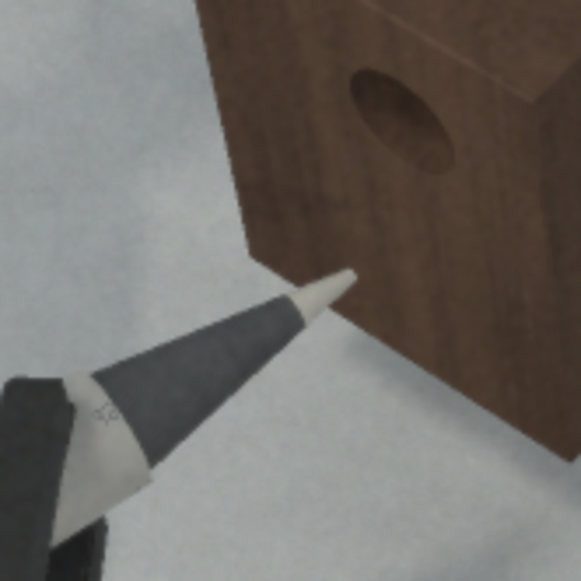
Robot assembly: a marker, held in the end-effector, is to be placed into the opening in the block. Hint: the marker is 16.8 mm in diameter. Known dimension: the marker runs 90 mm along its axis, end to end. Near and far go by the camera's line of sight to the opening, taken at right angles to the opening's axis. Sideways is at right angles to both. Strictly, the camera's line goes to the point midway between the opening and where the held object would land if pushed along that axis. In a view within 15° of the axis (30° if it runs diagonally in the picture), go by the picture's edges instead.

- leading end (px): (352, 274)
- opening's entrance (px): (402, 122)
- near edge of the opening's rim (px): (422, 100)
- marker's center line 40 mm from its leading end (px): (85, 444)
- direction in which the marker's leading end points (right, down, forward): [0.79, -0.51, 0.32]
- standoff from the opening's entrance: 15.6 mm
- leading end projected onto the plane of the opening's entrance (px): (432, 193)
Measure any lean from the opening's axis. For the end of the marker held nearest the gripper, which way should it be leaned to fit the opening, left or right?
right
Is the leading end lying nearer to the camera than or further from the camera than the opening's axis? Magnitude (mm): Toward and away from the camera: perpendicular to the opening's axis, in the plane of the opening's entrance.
further, 8.9 mm
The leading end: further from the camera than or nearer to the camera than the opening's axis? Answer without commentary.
further
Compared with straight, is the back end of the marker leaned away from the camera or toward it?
Away from the camera
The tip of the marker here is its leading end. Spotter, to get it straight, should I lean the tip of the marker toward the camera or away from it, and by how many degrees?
Away from the camera, 8°
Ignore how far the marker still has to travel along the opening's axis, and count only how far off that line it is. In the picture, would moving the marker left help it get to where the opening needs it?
Yes
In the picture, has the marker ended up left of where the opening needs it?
No
